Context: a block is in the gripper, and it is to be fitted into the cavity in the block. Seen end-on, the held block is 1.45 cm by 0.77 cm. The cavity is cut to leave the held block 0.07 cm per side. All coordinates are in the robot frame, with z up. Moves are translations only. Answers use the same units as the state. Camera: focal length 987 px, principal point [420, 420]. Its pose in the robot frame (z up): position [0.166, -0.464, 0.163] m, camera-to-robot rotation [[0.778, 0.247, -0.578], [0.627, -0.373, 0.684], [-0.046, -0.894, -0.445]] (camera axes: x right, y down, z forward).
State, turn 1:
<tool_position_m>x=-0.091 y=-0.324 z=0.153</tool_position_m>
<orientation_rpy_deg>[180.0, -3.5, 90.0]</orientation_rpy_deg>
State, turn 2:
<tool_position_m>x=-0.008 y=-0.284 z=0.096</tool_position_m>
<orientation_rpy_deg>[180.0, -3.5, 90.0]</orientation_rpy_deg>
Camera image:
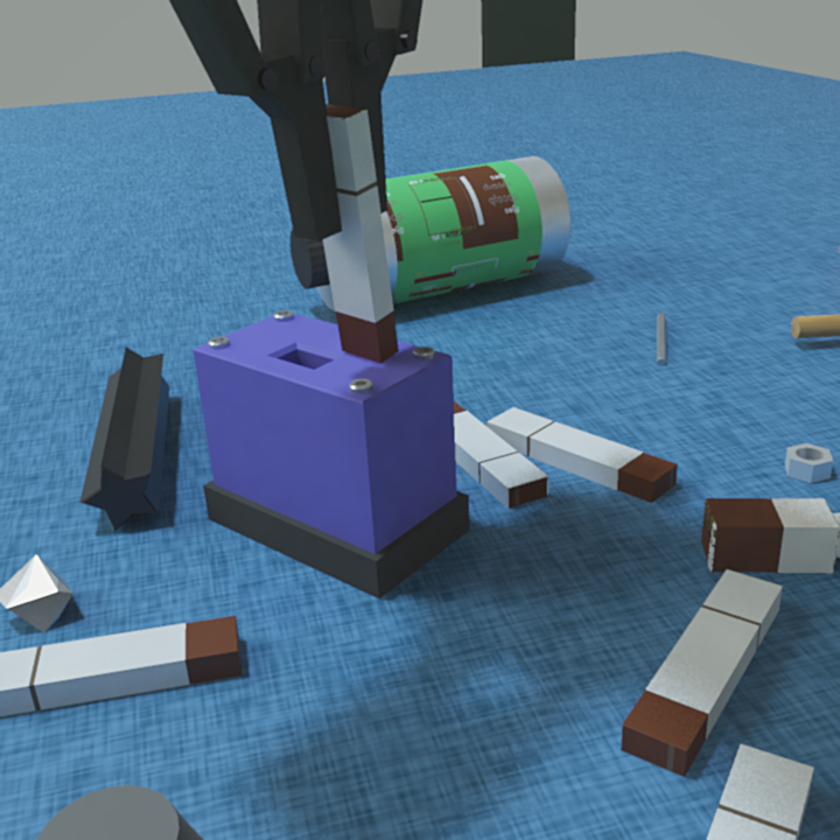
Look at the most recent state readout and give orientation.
[180.0, -3.5, 90.0]
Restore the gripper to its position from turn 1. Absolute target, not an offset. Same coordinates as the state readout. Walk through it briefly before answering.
Now at x=-0.008 y=-0.284 z=0.096
Move by x=-0.083 y=-0.040 z=0.057
x: -0.008 - 0.083 = -0.091
y: -0.284 - 0.040 = -0.324
z: 0.096 + 0.057 = 0.153
Final answer: x=-0.091 y=-0.324 z=0.153
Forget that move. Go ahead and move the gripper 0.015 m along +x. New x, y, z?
x=0.007 y=-0.284 z=0.096
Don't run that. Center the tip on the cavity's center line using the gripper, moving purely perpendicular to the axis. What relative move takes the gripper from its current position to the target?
x=-0.015 y=-0.011 z=0.000
